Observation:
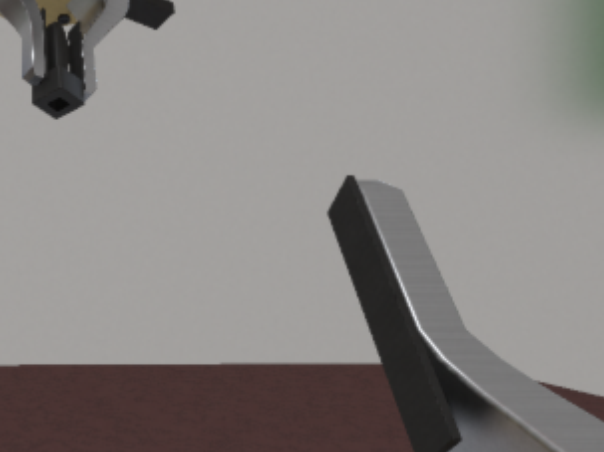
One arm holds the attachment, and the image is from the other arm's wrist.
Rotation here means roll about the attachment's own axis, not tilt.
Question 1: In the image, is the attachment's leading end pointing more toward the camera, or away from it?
toward
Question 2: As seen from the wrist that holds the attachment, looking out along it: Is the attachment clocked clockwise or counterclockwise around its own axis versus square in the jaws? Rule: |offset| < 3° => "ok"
counterclockwise
